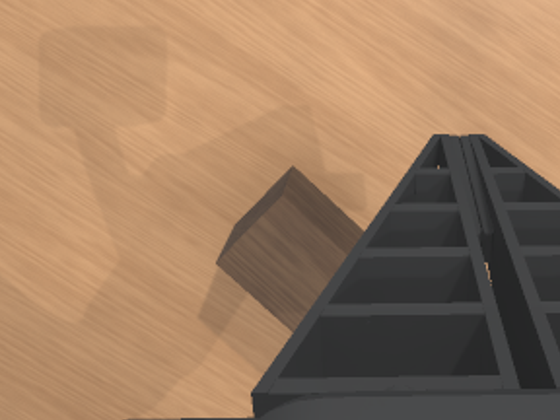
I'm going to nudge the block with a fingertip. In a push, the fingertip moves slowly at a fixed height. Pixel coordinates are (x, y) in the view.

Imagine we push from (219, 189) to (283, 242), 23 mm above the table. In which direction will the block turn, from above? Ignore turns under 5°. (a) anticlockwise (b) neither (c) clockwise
b

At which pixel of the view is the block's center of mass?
(309, 259)

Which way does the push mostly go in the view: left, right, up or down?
right
